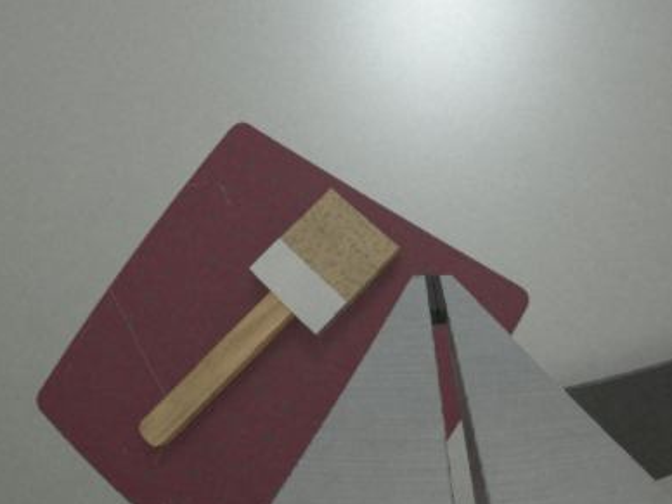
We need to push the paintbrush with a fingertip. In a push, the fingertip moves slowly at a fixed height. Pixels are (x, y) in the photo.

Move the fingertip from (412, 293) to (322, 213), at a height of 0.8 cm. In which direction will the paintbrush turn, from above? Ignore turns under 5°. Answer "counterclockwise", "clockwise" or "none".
counterclockwise
